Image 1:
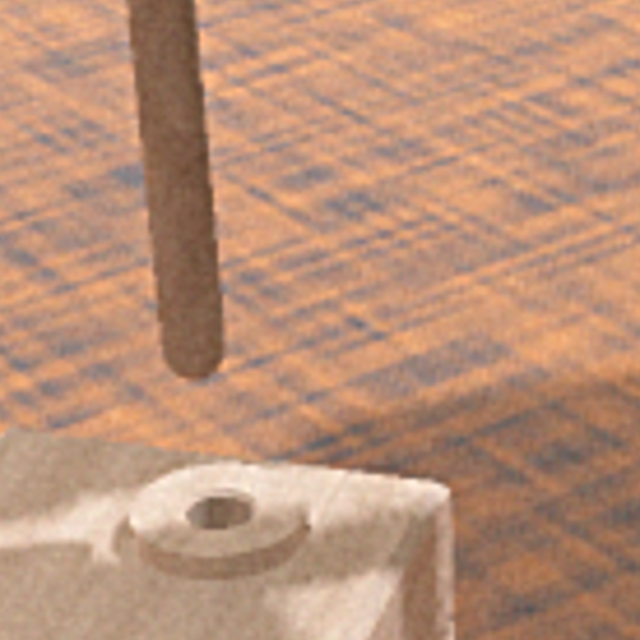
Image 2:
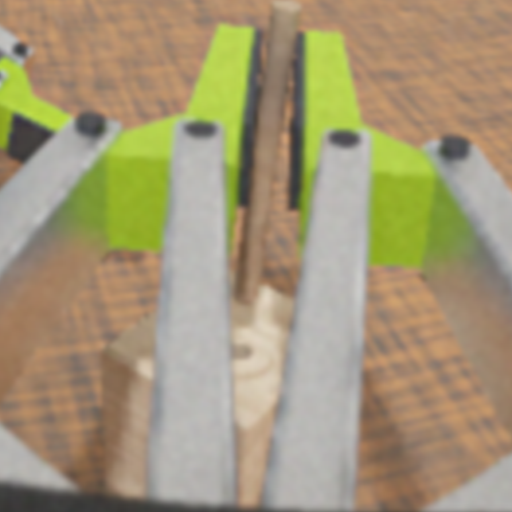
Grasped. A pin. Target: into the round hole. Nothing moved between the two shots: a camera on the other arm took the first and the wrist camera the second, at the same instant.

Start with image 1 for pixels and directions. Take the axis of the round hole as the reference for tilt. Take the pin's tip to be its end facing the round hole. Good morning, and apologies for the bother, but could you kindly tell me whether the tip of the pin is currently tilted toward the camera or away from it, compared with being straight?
Toward
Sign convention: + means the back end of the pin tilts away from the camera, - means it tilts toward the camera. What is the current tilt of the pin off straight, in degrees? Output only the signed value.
+4
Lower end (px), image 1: [196, 376]
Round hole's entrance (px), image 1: [218, 508]
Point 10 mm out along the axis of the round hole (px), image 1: [210, 399]
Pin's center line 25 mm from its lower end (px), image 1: [167, 65]
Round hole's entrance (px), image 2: [239, 349]
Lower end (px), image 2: [243, 301]
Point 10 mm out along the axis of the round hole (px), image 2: [241, 312]
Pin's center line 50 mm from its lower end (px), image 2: [276, 78]
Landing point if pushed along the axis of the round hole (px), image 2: [241, 347]
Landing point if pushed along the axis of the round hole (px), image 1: [207, 508]
